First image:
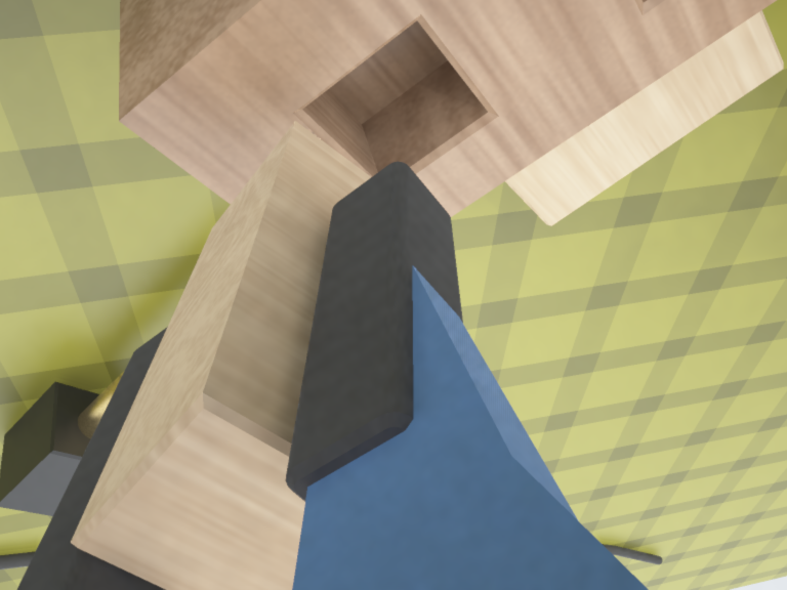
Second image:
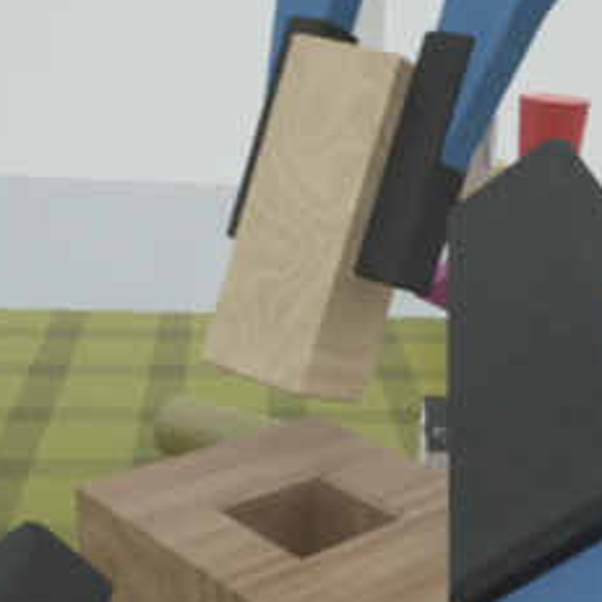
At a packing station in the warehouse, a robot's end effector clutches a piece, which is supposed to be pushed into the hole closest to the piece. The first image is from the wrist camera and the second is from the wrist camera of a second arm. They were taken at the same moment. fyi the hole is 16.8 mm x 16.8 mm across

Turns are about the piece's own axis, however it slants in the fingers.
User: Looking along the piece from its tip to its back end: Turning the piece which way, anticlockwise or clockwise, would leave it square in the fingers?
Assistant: Anticlockwise
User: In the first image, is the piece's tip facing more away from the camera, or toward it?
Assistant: Away
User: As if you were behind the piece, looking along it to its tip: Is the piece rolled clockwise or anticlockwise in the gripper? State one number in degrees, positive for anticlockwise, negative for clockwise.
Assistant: 13
